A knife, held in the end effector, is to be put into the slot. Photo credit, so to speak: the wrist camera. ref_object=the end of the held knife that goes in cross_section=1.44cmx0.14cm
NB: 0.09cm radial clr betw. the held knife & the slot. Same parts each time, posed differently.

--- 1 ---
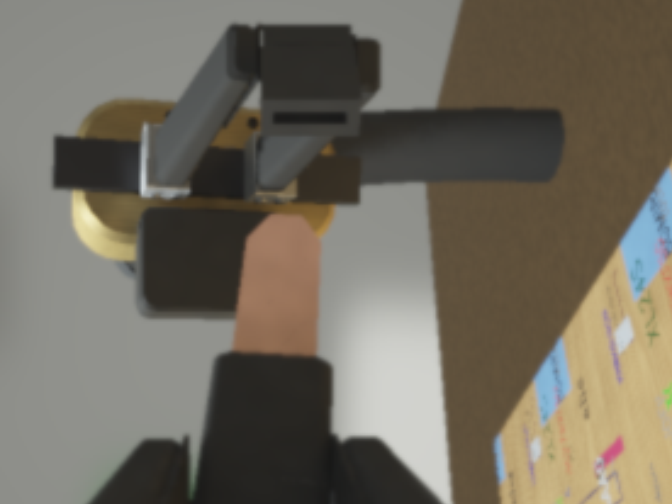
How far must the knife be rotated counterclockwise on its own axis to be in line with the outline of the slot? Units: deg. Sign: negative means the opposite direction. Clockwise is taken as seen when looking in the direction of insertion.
0.1
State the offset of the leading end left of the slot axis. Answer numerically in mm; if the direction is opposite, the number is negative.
5.8
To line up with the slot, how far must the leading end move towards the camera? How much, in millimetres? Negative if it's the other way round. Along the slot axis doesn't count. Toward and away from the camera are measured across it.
6.0
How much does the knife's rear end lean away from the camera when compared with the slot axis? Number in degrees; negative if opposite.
1.0
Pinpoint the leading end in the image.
[286, 216]
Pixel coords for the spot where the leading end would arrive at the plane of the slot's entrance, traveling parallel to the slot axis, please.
[284, 143]
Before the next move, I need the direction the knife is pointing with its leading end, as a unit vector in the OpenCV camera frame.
[0.09, -0.75, 0.65]

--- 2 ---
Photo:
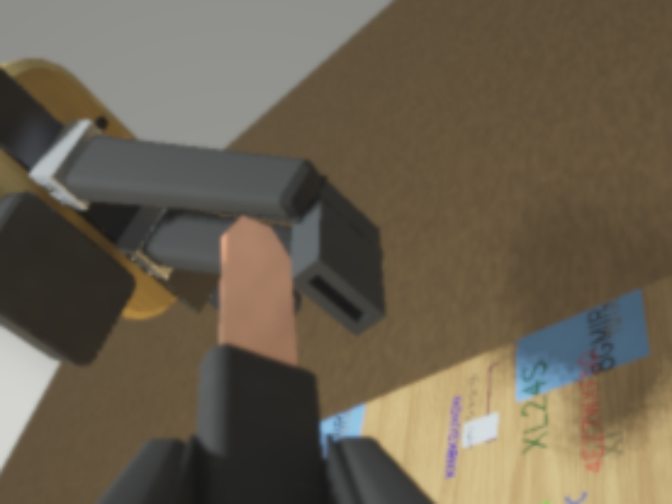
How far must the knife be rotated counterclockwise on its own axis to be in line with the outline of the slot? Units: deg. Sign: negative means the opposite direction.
-15.2
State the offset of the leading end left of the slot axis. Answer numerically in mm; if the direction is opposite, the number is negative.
18.4
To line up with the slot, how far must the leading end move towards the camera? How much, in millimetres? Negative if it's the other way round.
-19.3
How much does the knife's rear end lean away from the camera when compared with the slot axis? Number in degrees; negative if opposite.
5.3
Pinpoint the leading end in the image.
[256, 222]
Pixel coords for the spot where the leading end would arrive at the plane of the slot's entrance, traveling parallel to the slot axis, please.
[256, 220]
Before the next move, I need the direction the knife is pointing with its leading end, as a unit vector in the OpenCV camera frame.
[0.00, -0.73, 0.68]

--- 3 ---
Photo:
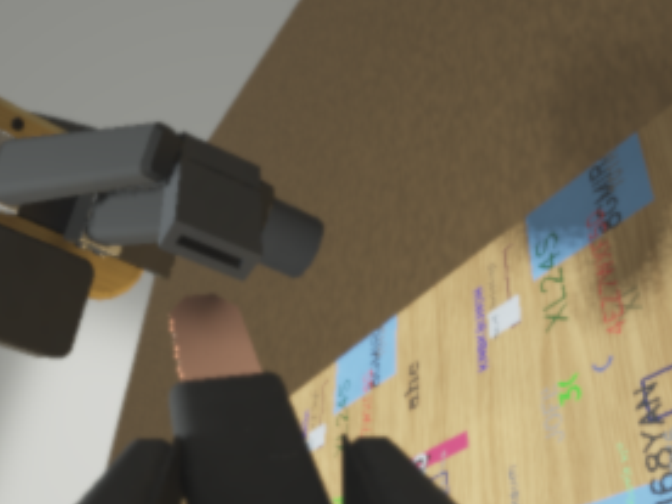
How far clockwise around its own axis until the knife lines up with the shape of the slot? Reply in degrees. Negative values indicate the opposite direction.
27.7
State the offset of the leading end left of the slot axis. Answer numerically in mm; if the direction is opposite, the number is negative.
1.9
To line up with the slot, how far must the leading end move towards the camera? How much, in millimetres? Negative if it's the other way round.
3.5
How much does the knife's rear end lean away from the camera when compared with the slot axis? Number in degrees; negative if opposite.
-18.4
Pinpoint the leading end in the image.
[199, 296]
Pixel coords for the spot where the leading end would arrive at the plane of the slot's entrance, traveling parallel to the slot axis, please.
[201, 263]
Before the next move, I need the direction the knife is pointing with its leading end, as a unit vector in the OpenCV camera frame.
[-0.17, -0.48, 0.86]

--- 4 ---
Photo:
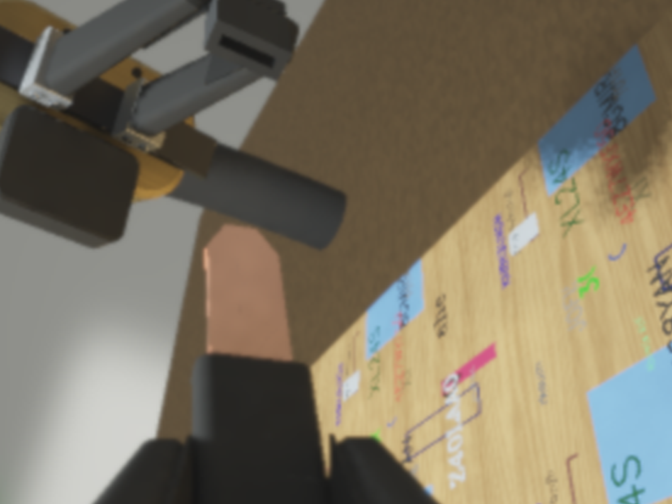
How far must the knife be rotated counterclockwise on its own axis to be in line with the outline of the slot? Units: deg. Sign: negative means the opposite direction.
-11.9
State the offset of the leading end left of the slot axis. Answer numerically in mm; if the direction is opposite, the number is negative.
2.8
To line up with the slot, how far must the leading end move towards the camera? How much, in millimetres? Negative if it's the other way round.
6.1
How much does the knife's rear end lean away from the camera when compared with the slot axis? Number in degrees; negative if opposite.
1.1
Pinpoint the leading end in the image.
[240, 228]
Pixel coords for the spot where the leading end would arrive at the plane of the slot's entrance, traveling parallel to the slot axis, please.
[238, 73]
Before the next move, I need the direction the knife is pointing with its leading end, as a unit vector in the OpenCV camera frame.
[-0.05, -0.71, 0.70]

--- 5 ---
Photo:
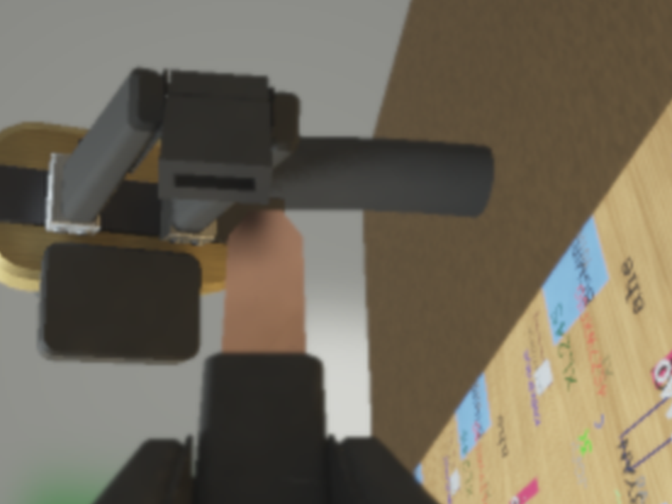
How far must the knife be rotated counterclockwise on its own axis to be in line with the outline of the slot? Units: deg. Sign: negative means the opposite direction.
-5.3
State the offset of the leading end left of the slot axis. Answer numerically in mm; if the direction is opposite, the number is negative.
-10.2
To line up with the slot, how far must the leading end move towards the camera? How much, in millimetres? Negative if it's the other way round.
6.1
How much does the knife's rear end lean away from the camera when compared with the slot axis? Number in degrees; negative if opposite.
2.9
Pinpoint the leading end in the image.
[266, 212]
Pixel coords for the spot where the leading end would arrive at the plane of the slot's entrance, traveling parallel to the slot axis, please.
[265, 207]
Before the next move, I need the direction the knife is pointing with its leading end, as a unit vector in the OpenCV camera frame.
[0.03, -0.76, 0.65]
